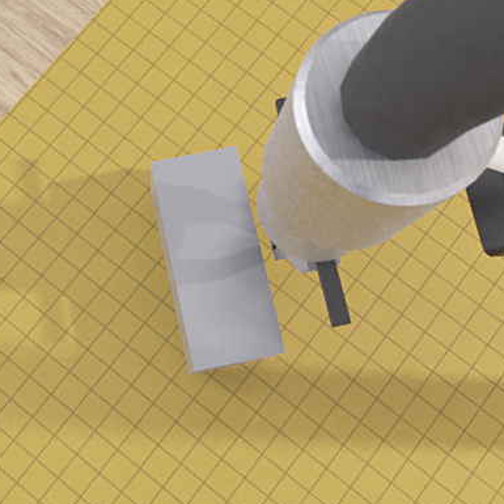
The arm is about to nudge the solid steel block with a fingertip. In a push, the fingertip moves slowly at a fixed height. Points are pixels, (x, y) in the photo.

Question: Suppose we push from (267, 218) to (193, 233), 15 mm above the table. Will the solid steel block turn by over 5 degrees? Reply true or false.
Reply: true
